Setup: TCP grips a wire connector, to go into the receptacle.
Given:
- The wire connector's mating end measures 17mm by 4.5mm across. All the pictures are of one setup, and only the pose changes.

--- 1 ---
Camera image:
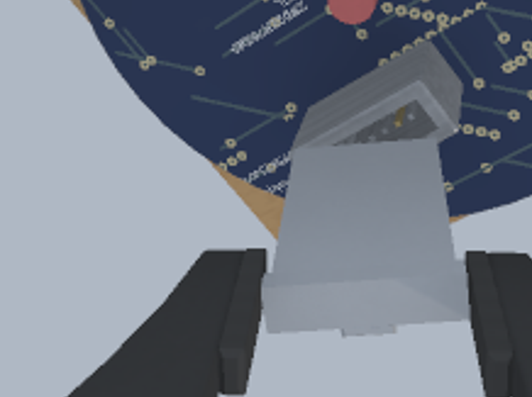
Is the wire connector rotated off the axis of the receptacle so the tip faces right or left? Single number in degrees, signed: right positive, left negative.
-7

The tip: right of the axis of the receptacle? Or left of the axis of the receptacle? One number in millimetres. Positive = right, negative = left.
0.0

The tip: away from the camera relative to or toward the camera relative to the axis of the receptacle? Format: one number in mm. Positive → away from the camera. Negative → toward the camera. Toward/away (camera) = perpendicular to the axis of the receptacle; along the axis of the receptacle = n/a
0.0

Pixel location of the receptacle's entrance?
(370, 144)

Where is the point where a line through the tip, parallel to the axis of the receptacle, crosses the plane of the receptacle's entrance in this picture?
(370, 145)

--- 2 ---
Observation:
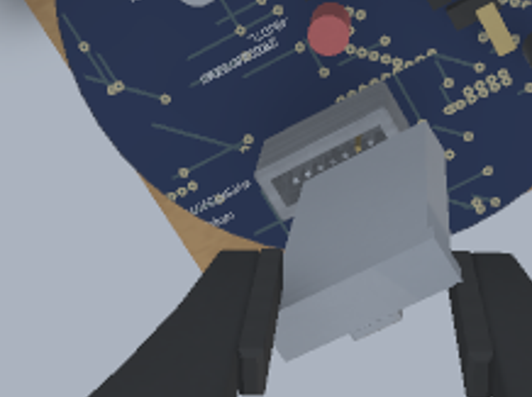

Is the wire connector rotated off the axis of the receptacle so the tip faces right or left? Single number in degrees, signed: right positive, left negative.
3

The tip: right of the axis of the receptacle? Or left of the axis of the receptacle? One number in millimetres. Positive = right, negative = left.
5.2

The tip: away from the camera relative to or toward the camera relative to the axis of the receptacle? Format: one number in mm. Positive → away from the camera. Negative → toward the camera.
-6.5

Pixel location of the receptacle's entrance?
(332, 166)

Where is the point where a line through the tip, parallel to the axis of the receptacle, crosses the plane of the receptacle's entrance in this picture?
(372, 124)

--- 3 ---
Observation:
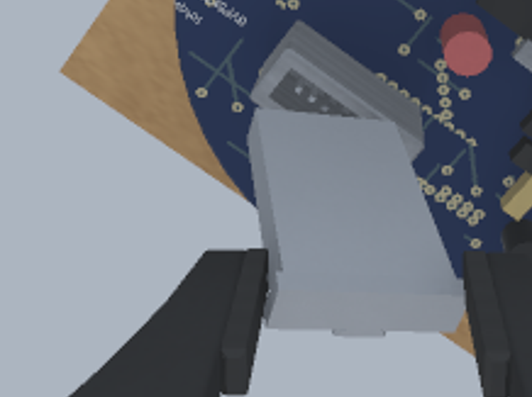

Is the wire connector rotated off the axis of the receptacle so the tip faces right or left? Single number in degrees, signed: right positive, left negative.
-17

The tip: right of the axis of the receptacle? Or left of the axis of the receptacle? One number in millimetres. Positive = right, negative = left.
-1.7

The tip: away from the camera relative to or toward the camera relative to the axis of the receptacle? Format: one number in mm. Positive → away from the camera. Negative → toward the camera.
-0.4

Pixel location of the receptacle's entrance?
(337, 123)

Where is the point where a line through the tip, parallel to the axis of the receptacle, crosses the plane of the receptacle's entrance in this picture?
(323, 117)

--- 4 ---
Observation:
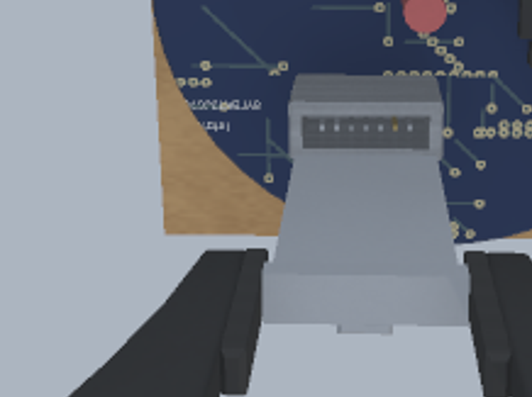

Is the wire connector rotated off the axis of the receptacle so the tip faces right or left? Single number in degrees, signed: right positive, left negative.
0

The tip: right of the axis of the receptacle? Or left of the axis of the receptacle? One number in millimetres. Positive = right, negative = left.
0.0

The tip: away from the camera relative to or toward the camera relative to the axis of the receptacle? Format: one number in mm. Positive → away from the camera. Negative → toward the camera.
0.0

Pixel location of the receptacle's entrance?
(365, 132)

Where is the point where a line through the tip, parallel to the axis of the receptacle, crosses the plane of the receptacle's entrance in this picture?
(365, 132)

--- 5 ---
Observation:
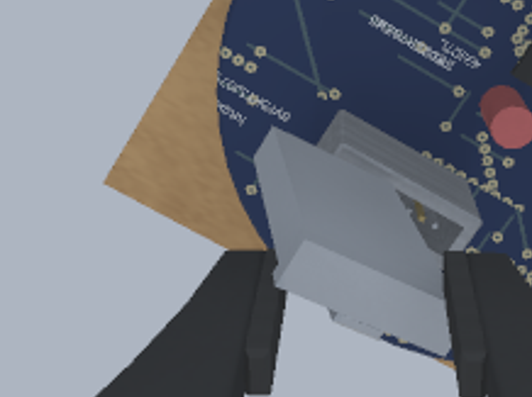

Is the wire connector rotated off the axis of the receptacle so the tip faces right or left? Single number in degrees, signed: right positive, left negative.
-11

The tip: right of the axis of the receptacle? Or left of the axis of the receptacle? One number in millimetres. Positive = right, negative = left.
-8.4

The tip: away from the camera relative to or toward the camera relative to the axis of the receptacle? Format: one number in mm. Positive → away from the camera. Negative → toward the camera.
-7.0

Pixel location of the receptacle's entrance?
(396, 210)

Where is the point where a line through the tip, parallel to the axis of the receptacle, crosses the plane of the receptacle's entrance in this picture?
(323, 163)

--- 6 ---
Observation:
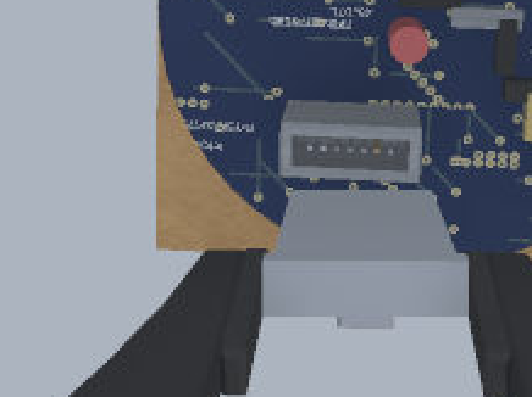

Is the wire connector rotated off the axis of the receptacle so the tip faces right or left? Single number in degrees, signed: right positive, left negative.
-1

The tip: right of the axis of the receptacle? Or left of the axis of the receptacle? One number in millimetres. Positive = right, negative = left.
1.7

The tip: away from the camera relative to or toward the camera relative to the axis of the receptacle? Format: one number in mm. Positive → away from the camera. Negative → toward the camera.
-0.8

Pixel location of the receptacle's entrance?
(350, 153)

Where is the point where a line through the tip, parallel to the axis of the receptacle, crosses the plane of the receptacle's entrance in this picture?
(362, 148)

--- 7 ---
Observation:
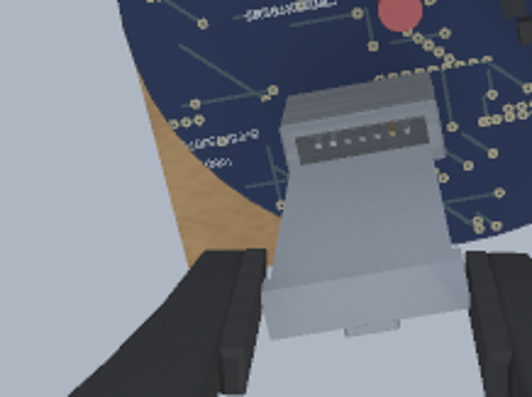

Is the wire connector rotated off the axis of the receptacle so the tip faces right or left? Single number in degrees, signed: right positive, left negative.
0

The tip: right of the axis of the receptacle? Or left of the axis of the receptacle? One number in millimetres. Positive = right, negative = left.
0.1

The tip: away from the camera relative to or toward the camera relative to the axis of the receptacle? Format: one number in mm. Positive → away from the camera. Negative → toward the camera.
0.0

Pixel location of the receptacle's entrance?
(362, 143)

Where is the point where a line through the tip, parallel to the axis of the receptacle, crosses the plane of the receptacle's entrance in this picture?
(363, 143)

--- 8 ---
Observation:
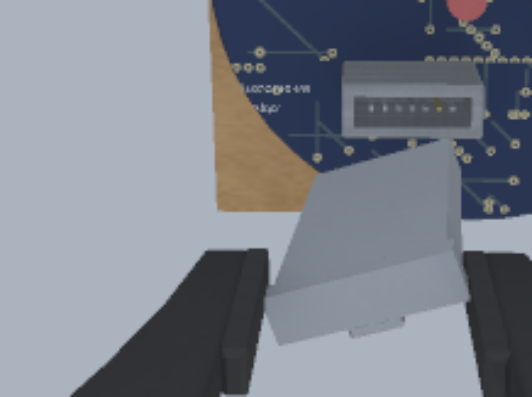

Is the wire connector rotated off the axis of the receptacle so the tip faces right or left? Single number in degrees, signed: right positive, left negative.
6

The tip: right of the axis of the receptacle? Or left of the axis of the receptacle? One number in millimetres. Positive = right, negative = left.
-4.0

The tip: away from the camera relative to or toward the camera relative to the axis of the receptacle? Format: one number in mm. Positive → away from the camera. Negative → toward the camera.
-1.2

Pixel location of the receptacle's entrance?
(412, 112)

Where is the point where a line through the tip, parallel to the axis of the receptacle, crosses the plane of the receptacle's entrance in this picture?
(384, 107)
